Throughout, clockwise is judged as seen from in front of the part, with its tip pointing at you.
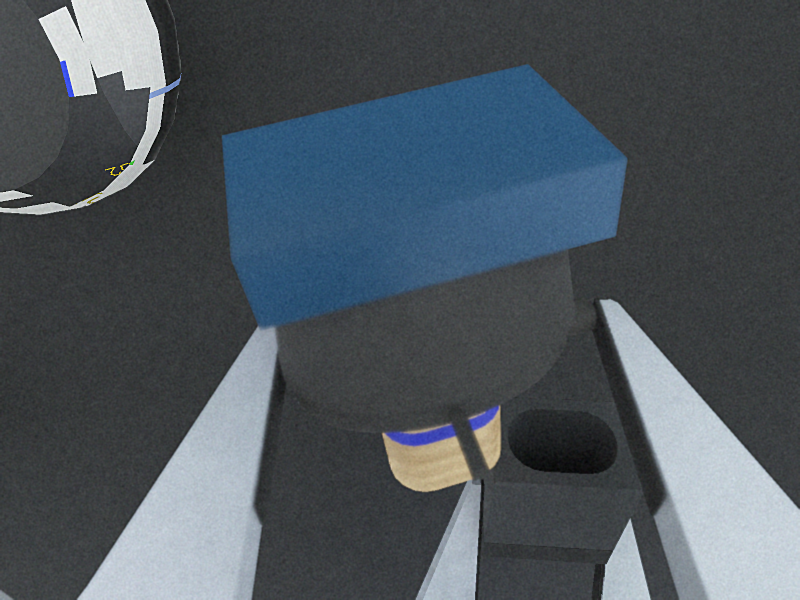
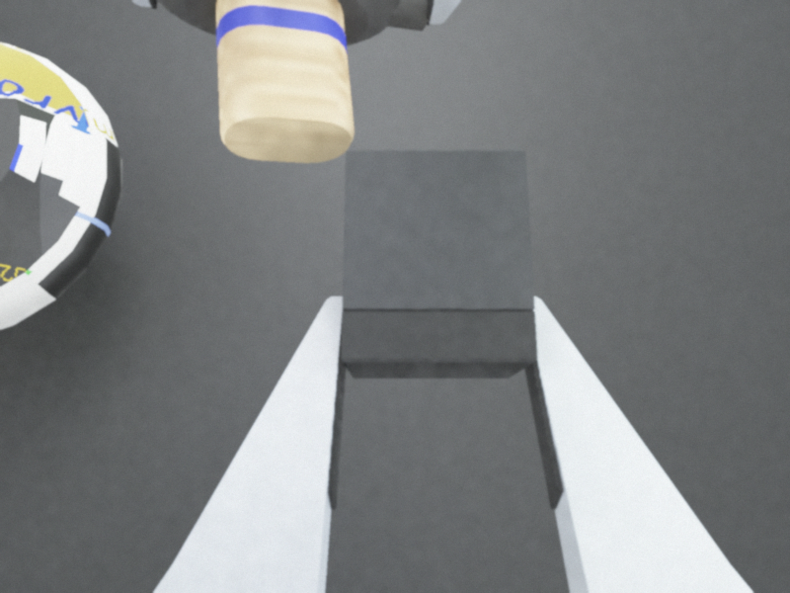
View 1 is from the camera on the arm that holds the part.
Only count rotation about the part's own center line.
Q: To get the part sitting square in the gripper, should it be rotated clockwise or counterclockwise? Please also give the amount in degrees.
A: counterclockwise, 13.3 deg
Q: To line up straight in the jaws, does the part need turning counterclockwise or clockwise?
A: counterclockwise
